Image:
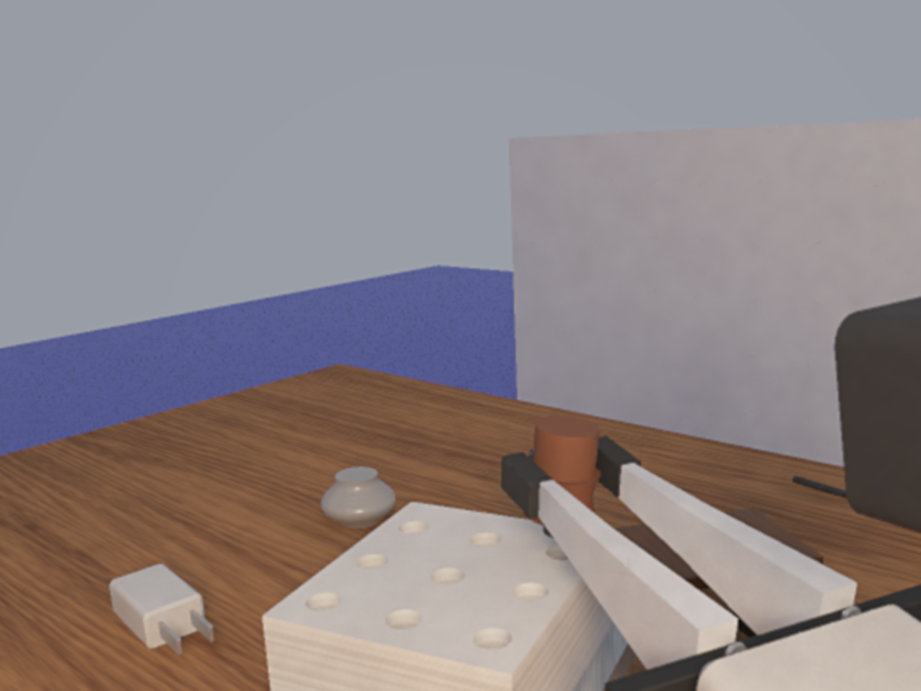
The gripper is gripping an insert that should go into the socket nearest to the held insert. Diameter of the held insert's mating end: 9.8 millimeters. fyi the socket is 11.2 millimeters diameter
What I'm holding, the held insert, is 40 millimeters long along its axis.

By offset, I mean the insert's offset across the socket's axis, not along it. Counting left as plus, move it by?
-2 mm
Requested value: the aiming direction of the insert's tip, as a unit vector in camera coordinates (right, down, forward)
[-0.06, 0.96, 0.28]
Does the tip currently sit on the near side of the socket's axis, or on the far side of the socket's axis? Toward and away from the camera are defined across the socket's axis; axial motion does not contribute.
far side
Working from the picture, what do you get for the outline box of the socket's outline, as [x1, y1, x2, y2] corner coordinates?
[545, 545, 578, 559]
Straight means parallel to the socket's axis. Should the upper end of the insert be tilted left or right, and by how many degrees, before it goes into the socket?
Left, 7 degrees
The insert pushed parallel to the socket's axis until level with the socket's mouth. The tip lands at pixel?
[556, 546]
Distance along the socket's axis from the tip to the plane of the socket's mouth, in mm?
5 mm
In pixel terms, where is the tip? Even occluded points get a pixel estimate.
[556, 532]
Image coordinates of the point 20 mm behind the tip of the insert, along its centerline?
[561, 479]
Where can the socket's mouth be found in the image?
[562, 552]
